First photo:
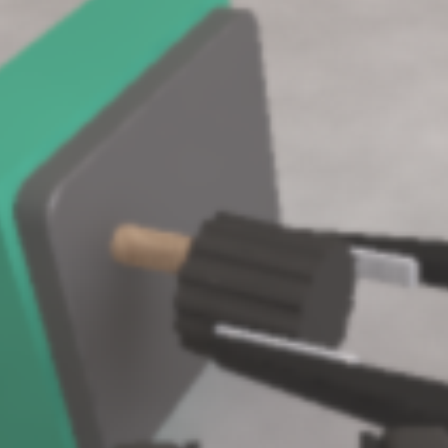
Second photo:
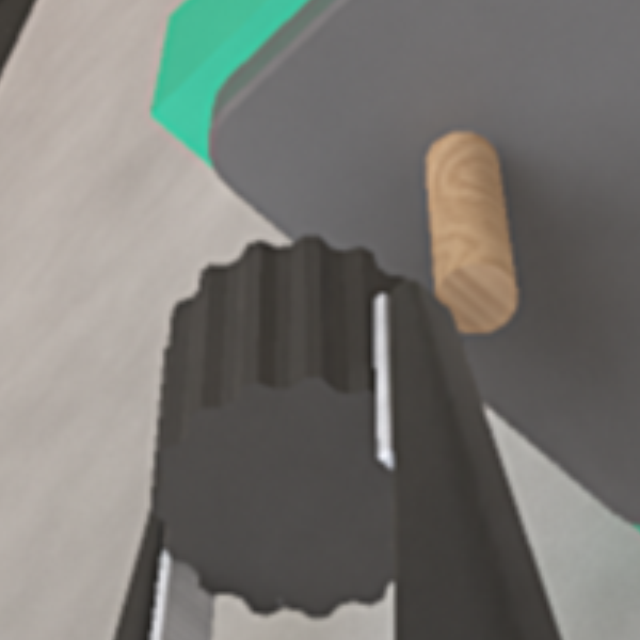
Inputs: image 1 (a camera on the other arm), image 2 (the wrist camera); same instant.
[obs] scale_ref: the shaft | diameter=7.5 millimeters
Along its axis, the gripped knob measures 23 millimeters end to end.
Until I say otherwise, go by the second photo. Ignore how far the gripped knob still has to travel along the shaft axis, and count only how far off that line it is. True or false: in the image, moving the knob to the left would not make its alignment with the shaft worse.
False
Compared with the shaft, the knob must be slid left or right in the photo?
Right
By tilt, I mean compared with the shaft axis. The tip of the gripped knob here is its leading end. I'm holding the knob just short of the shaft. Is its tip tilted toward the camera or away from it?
Toward the camera.
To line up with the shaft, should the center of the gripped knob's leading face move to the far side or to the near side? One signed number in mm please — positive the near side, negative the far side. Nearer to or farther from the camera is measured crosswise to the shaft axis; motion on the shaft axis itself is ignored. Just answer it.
4.7
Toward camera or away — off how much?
4.7 mm away from the camera.
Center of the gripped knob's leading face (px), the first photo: (209, 282)
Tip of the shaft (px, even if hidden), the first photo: (248, 268)
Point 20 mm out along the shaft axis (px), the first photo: (347, 288)
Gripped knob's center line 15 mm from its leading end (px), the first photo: (286, 302)
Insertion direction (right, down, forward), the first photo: [-0.90, -0.18, 0.40]
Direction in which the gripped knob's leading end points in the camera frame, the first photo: [-0.90, -0.22, 0.38]
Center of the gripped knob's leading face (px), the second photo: (300, 351)
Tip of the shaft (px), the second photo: (476, 298)
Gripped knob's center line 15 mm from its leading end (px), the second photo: (300, 447)
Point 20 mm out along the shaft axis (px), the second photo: (489, 418)
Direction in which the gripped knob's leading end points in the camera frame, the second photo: [0.00, -0.47, 0.88]
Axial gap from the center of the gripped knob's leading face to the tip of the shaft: 0.7 mm
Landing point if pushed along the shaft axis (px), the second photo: (300, 347)
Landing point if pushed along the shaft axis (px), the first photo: (205, 281)
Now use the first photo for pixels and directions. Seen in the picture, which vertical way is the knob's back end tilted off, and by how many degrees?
Down, 2°
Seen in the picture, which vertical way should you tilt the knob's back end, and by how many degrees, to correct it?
Up, 2°
